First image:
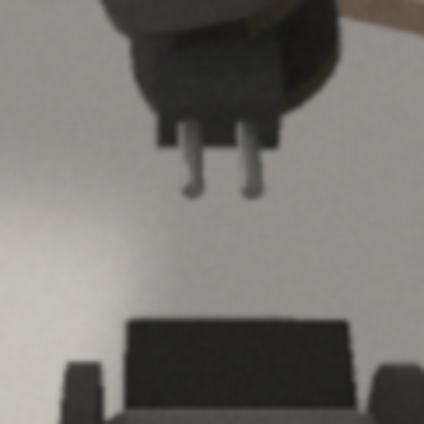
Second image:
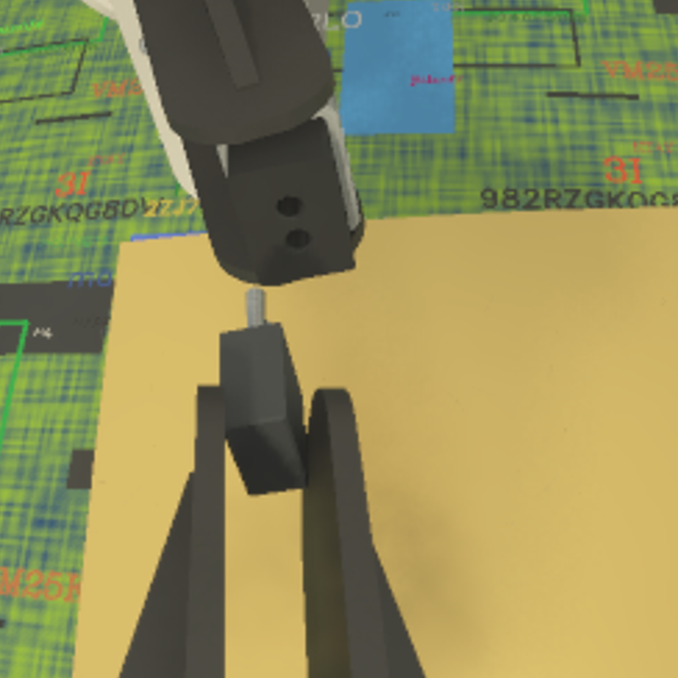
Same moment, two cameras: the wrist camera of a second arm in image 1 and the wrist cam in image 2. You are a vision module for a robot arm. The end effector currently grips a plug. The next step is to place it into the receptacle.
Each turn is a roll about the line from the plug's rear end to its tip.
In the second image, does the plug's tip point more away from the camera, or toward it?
away
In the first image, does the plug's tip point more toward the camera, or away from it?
toward
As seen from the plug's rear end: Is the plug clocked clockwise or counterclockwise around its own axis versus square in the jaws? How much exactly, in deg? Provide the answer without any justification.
17° counterclockwise
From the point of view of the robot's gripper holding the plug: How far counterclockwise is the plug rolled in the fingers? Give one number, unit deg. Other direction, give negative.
17
